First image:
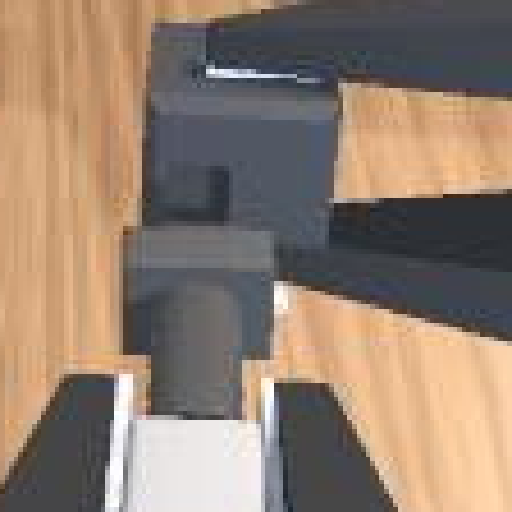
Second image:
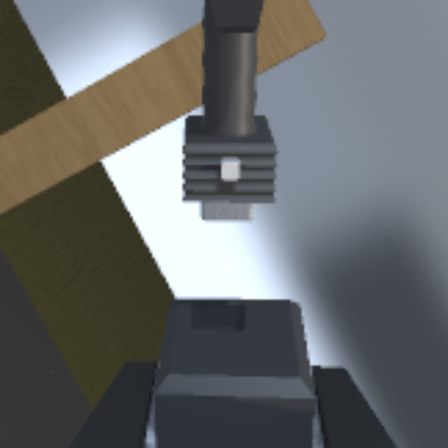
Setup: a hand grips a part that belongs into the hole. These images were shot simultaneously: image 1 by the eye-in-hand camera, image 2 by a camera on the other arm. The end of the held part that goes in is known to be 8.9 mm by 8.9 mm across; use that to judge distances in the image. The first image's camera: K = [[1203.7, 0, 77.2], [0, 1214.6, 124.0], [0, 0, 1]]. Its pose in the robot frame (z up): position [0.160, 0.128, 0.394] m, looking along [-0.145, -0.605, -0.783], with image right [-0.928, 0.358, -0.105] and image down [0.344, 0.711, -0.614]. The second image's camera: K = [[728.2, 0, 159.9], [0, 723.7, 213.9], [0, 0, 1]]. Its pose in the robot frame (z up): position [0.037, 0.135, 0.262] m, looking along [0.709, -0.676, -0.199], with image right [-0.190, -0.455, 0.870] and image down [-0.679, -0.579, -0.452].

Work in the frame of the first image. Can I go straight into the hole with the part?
No. Roll the part 3 degrees clockwise, as seen from its back end. Shift the part 1.6 mm further from the camera. Then slide it straight in.
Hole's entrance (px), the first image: (196, 195)
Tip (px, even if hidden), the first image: (197, 255)
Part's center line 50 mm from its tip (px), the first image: (194, 497)
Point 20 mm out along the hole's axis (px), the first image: (195, 261)
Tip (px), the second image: (226, 211)
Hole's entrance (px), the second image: (217, 315)
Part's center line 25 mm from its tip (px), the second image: (229, 69)
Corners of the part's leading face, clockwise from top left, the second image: (202, 202), (249, 202), (252, 221), (202, 220)
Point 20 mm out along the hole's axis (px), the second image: (217, 217)
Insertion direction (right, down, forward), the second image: [0.03, 0.92, 0.38]
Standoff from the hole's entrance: 21.2 mm
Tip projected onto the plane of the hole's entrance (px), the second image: (226, 316)
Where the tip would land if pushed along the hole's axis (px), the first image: (198, 186)
